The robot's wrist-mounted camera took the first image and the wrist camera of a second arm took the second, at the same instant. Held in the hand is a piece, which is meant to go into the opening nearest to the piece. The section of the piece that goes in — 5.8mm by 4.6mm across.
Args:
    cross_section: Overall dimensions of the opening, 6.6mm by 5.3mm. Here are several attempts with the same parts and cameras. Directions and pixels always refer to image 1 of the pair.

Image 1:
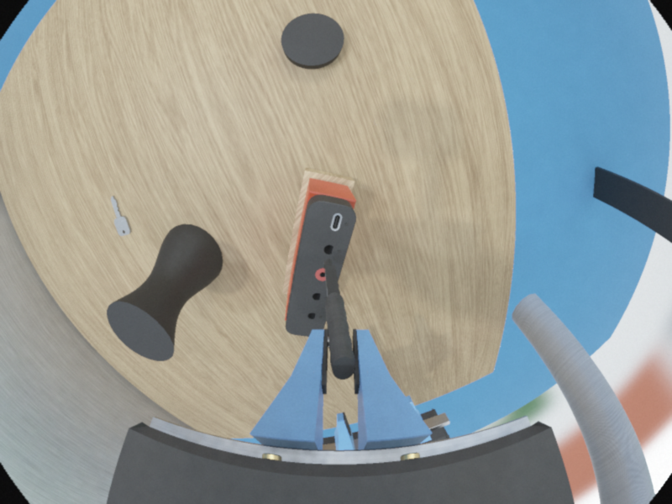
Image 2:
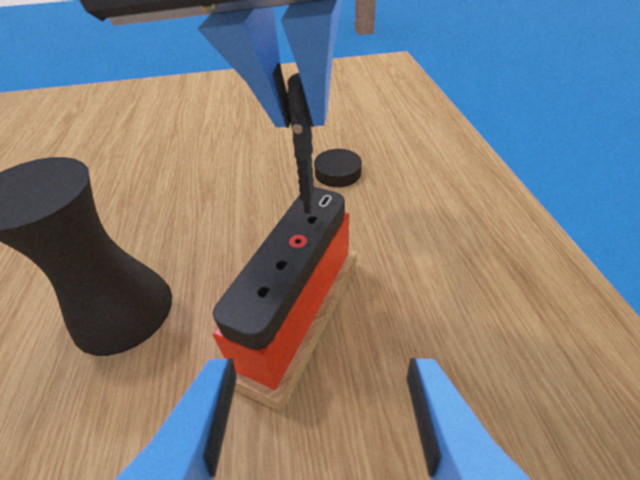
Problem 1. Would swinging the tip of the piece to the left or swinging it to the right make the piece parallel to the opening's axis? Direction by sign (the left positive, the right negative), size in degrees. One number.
0
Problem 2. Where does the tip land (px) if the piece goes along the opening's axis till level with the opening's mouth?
(327, 254)

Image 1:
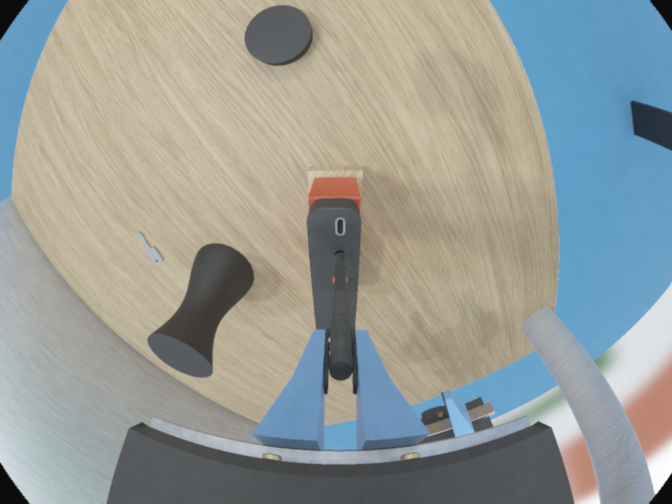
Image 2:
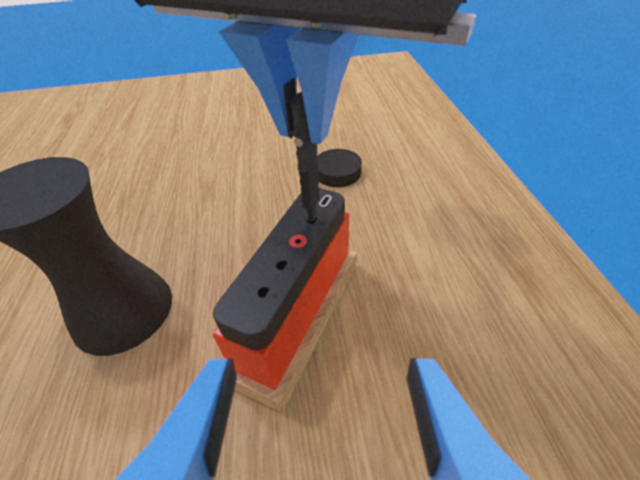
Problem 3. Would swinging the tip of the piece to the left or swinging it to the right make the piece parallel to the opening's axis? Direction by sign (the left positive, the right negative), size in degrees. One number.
0
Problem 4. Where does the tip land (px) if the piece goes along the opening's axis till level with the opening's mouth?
(340, 255)
